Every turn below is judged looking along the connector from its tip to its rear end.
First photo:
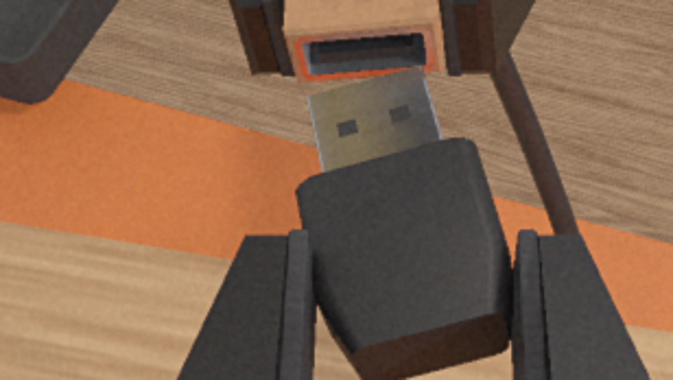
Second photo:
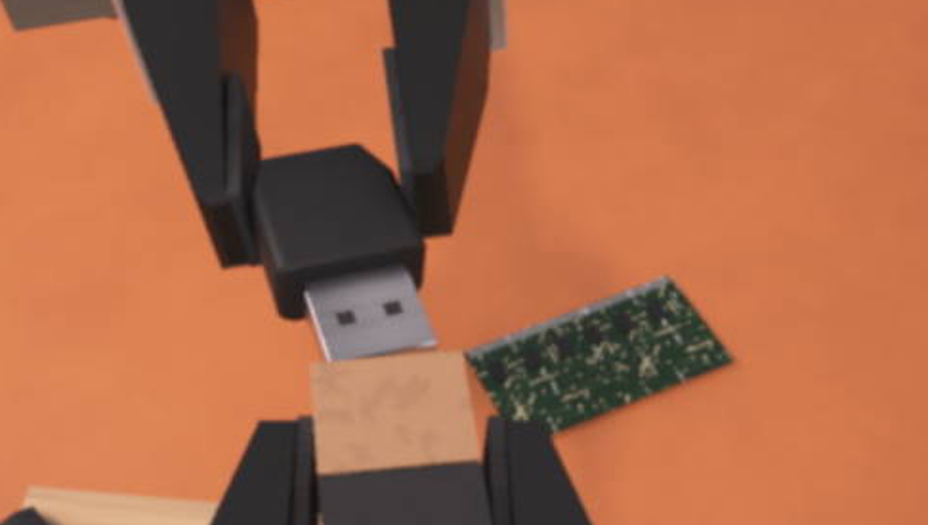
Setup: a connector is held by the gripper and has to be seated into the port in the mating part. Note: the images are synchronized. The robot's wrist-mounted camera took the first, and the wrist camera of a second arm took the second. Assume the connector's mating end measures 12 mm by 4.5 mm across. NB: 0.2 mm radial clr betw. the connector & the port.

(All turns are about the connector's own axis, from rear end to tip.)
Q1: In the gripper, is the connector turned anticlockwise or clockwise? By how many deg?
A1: clockwise, 10 deg
